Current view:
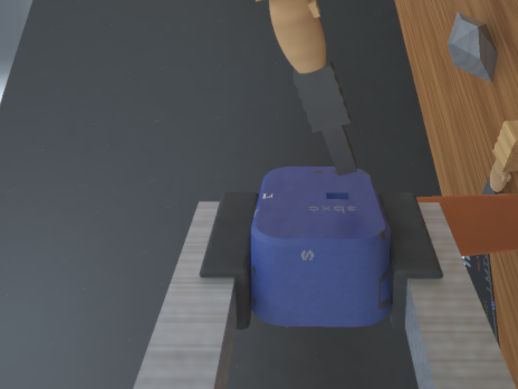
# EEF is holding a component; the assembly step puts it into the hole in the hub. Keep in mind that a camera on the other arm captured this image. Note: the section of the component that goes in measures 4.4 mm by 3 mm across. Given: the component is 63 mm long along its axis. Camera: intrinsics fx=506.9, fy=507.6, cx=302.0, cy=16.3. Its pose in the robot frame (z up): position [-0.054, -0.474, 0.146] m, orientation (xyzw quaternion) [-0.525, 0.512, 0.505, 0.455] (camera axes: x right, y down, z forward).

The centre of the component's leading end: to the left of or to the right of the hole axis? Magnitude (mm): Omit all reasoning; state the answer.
Right, 2.3 mm
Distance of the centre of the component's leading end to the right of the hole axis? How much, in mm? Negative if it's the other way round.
2.3
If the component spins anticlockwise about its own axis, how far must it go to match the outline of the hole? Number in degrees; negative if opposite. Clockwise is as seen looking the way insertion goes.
5
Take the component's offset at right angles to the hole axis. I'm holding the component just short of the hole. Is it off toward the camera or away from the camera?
It's off toward the camera.
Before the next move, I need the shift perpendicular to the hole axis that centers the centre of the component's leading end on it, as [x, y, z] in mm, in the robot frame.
[0.0, 1.8, 2.0]
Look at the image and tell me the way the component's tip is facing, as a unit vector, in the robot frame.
[-0.92, 0.24, -0.30]
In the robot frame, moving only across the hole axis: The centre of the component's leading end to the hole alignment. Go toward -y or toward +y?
+y
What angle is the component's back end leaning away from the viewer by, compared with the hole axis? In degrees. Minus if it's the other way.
-19
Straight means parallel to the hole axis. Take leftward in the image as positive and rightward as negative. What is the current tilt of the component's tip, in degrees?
-17°
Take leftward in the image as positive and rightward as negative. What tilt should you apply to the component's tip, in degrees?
17°
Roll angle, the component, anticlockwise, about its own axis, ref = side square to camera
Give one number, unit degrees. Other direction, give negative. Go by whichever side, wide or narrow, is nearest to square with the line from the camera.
-10
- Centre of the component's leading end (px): (347, 169)
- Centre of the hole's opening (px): (337, 196)
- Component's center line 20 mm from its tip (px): (320, 93)
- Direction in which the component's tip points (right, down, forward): [0.31, 0.90, 0.32]
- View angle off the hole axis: 68°
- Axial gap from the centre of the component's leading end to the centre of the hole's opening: 6.5 mm
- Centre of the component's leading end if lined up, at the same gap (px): (337, 167)
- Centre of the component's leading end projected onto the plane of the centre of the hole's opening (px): (347, 198)
